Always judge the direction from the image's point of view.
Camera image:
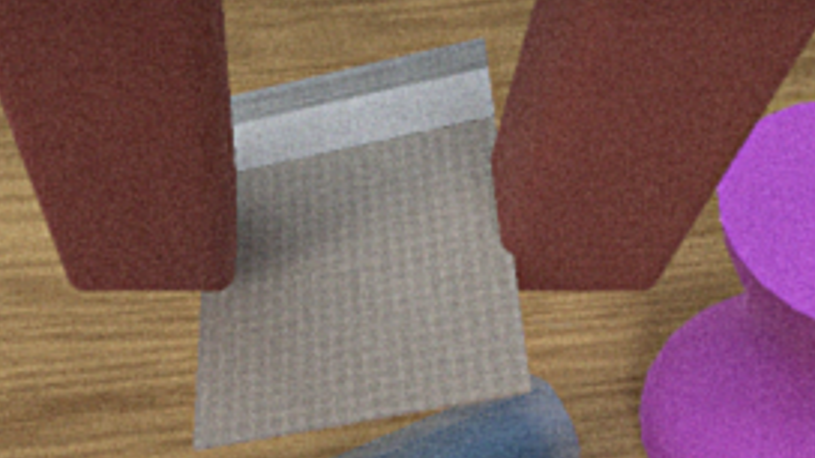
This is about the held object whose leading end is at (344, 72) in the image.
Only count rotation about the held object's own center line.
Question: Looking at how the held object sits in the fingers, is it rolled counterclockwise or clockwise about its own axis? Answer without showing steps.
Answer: Counterclockwise
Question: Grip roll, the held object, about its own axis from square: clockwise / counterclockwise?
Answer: Counterclockwise
